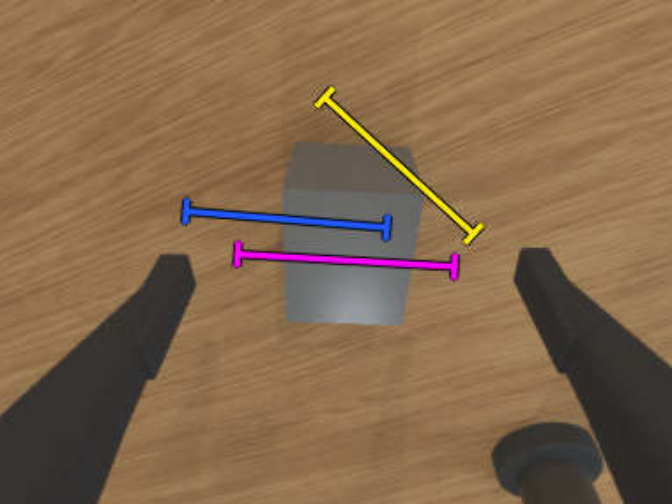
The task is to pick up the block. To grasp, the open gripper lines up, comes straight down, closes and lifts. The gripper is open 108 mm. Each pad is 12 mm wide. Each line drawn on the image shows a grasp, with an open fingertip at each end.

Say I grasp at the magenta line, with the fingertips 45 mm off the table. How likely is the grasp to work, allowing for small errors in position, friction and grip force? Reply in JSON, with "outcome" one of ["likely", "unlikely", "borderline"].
{"outcome": "likely"}
